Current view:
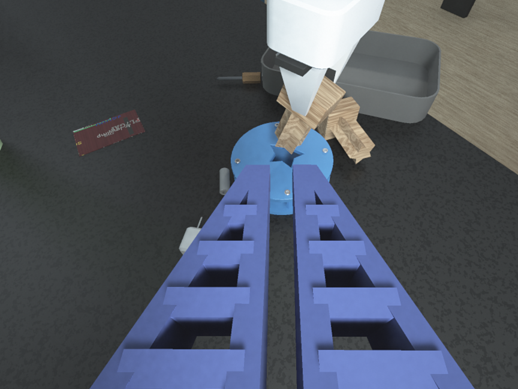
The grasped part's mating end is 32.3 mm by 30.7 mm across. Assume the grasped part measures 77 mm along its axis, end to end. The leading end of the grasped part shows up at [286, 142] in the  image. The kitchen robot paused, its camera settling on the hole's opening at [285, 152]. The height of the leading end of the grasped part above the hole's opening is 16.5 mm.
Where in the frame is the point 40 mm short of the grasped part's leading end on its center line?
[300, 116]
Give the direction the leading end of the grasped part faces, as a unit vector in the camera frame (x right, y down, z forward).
[-0.33, 0.52, 0.79]
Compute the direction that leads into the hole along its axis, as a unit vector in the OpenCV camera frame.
[0.01, 0.58, 0.82]
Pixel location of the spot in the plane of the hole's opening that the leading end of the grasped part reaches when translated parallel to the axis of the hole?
[286, 152]
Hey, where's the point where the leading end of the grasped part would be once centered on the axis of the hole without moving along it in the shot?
[285, 142]
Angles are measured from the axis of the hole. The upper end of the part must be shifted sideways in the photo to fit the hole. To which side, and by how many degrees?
Left, 20°
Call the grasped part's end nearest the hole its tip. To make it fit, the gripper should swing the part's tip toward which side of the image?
Right
